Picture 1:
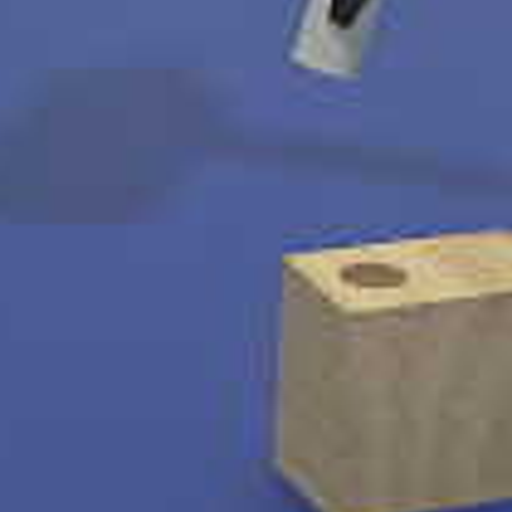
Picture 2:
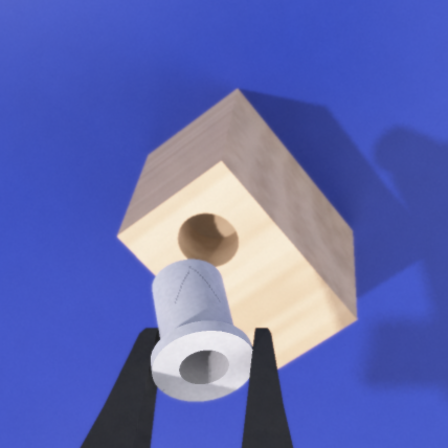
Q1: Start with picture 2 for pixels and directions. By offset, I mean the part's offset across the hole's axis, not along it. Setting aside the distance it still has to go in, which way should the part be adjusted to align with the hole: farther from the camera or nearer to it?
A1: Farther
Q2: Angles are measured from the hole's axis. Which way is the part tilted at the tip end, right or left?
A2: Left
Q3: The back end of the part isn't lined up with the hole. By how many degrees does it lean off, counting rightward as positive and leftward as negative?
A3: +16°
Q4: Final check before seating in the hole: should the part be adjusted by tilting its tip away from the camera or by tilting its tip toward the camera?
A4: It should be adjusted by tilting its tip 9° away from the camera.
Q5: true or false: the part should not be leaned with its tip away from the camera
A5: false
